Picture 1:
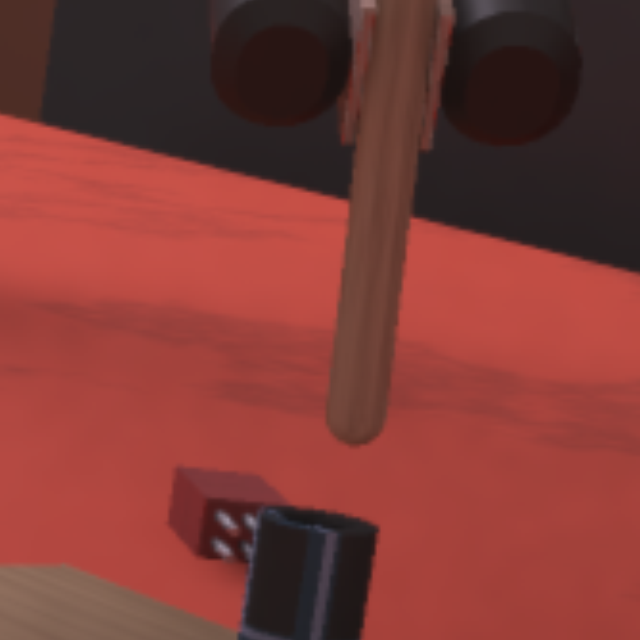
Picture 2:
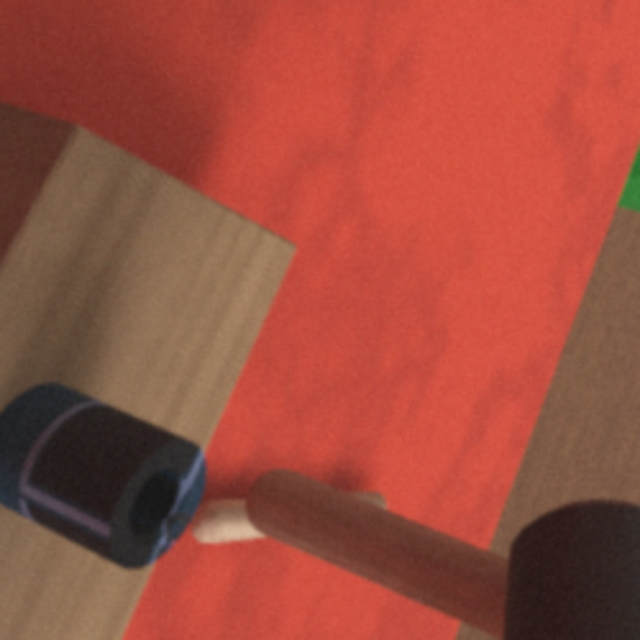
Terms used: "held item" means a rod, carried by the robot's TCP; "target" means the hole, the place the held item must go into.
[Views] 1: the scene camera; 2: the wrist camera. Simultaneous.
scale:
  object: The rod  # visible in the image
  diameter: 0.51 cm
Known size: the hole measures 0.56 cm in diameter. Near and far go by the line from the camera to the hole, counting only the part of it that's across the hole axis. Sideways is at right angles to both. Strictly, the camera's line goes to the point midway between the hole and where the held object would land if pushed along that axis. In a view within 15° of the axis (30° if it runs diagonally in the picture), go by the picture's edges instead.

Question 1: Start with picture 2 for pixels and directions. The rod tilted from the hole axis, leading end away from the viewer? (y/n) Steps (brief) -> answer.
If it were straight, the rod would be seen about 58° from end-on
It's seen about 61° from end-on
Its back end leans 61 - 58 = 3° away from the viewer, so its leading end points toward the viewer
Final answer: No
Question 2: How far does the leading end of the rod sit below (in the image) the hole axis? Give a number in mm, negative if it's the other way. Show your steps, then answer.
Leading end at (252, 491), hole at (160, 503)
Gap along the axis ≈ 7.4 mm
Pushed straight in, it lands at (186, 461)
Its miss has a component of 49.5 px toward the top of the picture
Scale that way ≈ 13.49 px/mm
Offset = 49.5 / 13.49 = 3.7 mm
Final answer: -3.7
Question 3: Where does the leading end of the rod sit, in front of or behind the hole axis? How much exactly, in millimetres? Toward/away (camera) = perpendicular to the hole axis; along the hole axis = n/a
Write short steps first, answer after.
Picture 2: leading end at (252, 491), hole at (160, 503)
Picture 1: leading end at (352, 444), hole at (317, 520)
Let g be the gap along the axis, d the offset away from picture 2's camera, and s the offset downward in picture 2
s ≈ -3.7 mm
In picture 2 it looks 6.1 mm out along the axis: 0.81 g + 0.59 d + 0.01 s = 6.1
In picture 1 it looks 6.7 mm out along the axis: 0.98 g - 0.1 d + 0.14 s = 6.7
Solving: g = 7.4 mm, d = 0.3 mm
Final answer: 0.3 mm behind
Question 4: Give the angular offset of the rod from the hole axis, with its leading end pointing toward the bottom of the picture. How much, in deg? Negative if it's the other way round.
1
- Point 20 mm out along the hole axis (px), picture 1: (353, 289)
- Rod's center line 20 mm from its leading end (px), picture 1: (380, 209)
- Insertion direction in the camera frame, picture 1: [-0.13, 0.97, 0.21]
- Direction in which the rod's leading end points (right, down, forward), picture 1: [-0.08, 0.96, 0.26]
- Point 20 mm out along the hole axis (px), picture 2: (353, 596)
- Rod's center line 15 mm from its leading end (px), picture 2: (408, 557)
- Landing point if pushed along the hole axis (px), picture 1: (339, 530)
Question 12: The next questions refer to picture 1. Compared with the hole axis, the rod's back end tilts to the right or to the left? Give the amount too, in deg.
2° left
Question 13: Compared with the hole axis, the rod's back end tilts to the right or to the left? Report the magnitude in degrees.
2° left
